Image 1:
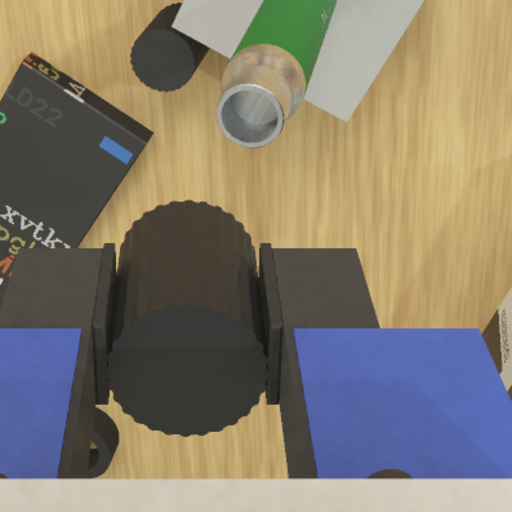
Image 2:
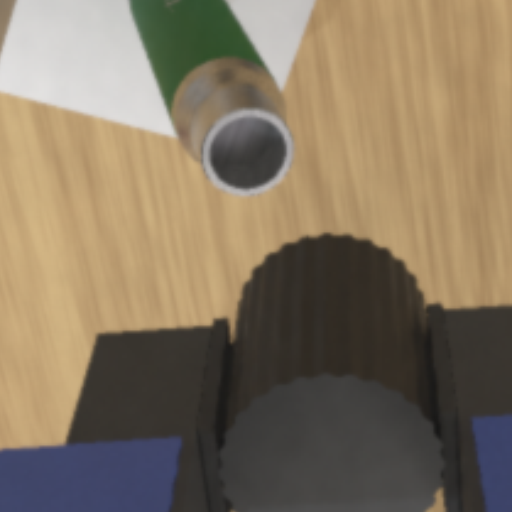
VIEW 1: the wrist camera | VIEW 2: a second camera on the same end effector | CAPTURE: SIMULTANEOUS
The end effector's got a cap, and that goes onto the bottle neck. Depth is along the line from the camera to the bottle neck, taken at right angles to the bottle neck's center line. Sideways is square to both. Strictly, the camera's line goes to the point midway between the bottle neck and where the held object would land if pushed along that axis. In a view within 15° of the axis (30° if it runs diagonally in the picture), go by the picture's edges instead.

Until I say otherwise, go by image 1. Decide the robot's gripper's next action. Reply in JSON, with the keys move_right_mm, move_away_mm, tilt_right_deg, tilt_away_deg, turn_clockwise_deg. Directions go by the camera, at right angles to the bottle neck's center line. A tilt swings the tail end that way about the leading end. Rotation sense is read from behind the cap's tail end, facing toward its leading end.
{"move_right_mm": -0.3, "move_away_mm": -1.0, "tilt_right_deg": -12, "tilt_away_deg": 6, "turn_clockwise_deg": 0}

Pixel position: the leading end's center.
(187, 260)

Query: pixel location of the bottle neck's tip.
(249, 116)

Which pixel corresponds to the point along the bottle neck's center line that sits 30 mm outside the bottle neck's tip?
(214, 193)

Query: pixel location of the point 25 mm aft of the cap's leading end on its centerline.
(187, 371)

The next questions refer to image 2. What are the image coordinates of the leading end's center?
(331, 316)

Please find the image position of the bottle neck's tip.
(248, 153)

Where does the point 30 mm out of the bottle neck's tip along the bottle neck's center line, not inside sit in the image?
(294, 249)

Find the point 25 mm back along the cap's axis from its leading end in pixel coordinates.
(331, 467)

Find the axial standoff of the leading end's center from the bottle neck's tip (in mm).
48.3 mm

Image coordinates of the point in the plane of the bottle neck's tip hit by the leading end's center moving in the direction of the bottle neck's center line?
(247, 146)

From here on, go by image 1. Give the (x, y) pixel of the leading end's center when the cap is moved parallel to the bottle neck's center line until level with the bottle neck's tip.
(249, 121)
